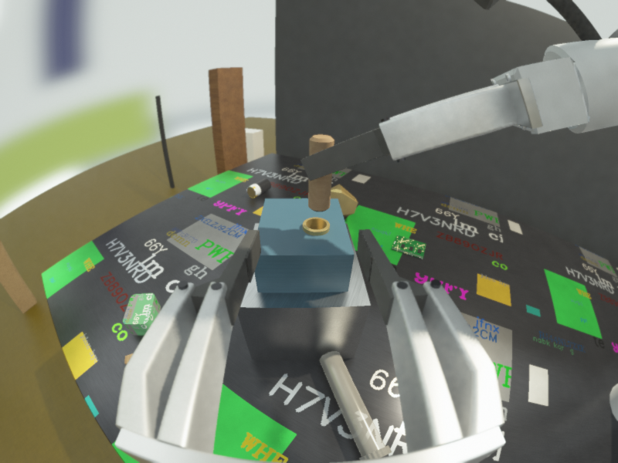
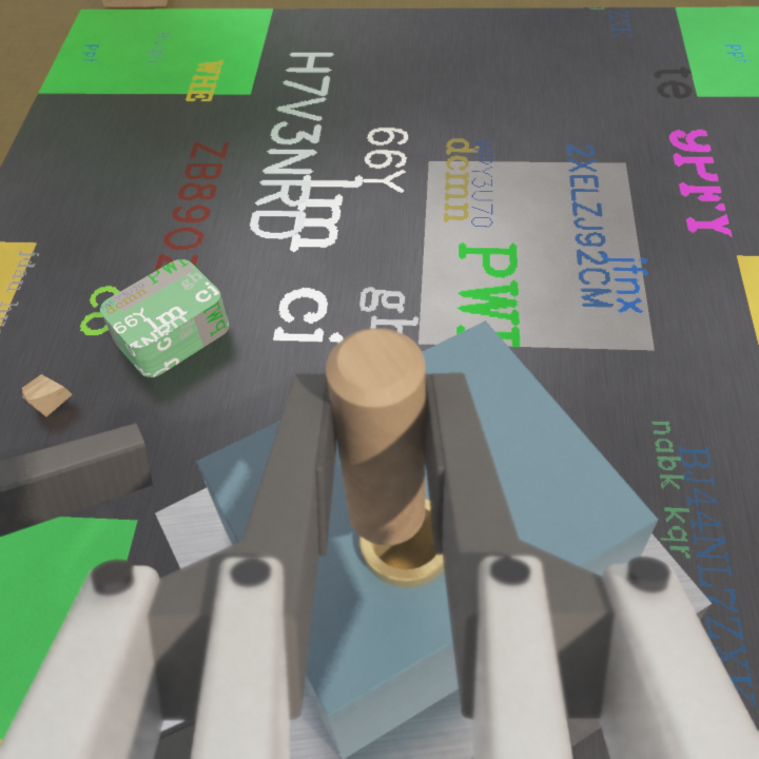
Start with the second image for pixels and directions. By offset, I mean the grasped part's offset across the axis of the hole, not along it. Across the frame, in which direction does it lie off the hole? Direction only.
left
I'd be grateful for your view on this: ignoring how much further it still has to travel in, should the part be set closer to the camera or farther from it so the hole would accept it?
farther
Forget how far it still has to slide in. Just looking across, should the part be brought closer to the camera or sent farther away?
farther away
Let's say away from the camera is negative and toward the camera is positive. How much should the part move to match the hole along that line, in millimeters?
-3.2 mm
